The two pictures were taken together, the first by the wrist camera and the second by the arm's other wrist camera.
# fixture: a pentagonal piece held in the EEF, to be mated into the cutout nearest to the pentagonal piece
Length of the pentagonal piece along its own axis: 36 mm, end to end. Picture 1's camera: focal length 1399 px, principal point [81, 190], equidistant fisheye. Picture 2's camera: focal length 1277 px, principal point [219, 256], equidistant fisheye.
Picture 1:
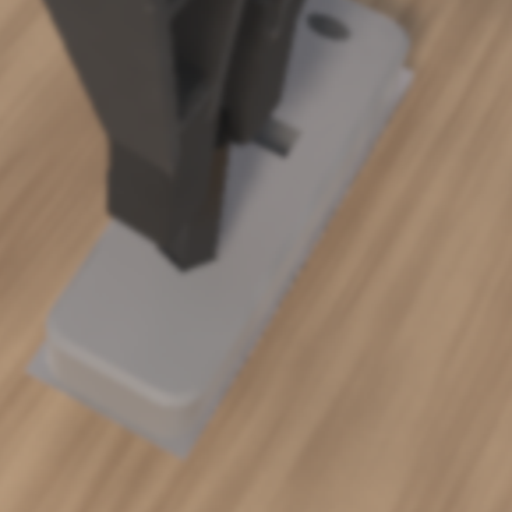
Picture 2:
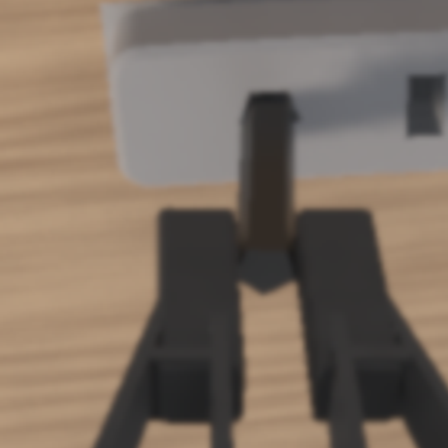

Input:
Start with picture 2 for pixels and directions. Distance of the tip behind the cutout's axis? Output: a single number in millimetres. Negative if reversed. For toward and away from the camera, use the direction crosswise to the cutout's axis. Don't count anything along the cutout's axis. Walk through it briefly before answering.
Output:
Picture 2: tip at [268, 122], cutout at [270, 113]
Picture 1: tip at [191, 243], cutout at [188, 244]
Let g be the gap along the axis, d the offset away from picture 2's camera, and s the offset to the right in picture 2
s ≈ -0.4 mm
In picture 2 it looks 1.4 mm out along the axis: 0.55 g + 0.84 d = 1.4
In picture 1 it looks 0.2 mm out along the axis: 0.49 g - 0.27 d + 0.83 s = 0.2
Solving: g = 1.5 mm, d = 0.7 mm
Answer: 0.7
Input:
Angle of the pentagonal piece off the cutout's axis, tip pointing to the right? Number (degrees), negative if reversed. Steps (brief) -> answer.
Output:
Tip at [268, 122]
30 mm back along its center line: [265, 243]
If it were straight, that would be at [282, 241]
The difference has a component of 16.5 px to the left
At about 7.11 px/mm, that's 16.5 / 7.11 = 2.3 mm
Its rear end leans asin(2.3 / 30) = 4° that way, so its tip points to the right
Answer: 4
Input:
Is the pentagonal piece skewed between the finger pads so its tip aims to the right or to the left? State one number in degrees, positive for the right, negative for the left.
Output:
4
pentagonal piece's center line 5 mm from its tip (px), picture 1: [193, 229]
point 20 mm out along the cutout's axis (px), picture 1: [197, 176]
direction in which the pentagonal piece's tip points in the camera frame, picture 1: [0.03, 0.46, 0.89]
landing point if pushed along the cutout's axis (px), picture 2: [267, 117]
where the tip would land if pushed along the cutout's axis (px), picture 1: [191, 248]
